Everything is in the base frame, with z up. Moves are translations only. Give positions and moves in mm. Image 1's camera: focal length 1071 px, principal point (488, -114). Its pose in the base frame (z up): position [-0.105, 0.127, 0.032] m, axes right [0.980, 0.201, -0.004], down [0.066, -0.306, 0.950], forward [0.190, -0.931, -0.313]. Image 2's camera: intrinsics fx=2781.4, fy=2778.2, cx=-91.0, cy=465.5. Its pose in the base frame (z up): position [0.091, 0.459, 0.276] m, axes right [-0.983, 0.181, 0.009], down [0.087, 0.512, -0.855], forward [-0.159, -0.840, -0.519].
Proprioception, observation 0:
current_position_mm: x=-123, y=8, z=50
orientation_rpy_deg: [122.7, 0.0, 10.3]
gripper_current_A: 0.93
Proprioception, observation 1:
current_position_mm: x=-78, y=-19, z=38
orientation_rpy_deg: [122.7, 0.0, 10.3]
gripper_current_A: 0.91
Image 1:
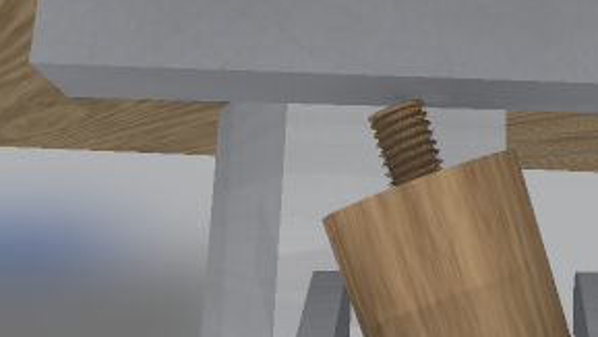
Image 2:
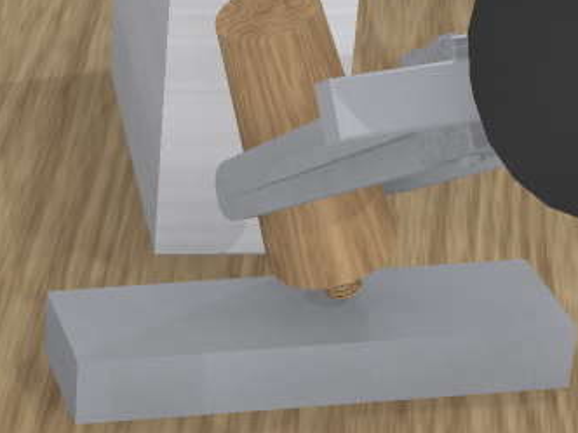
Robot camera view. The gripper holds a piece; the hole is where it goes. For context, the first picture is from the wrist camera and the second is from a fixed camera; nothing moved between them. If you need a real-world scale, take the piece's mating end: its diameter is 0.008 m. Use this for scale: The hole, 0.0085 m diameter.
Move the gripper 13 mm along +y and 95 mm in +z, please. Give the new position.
x=-78, y=-6, z=133
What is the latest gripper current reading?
0.91 A
